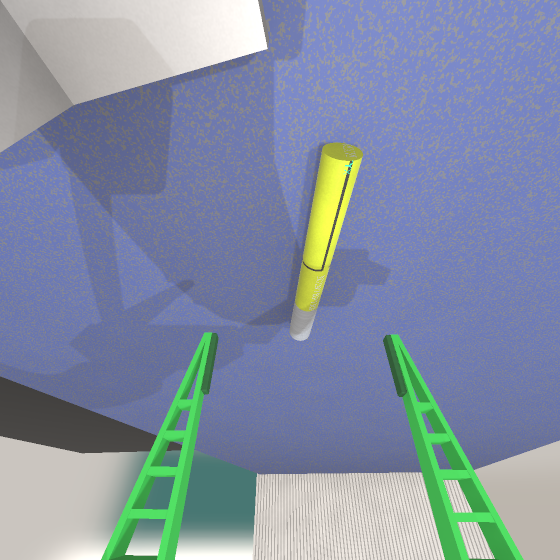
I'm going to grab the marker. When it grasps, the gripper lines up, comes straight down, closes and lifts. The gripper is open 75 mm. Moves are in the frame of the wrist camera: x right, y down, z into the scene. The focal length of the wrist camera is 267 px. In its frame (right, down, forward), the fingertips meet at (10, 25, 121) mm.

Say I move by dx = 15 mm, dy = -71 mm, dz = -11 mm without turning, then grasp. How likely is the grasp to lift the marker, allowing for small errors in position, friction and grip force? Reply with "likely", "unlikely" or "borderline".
borderline
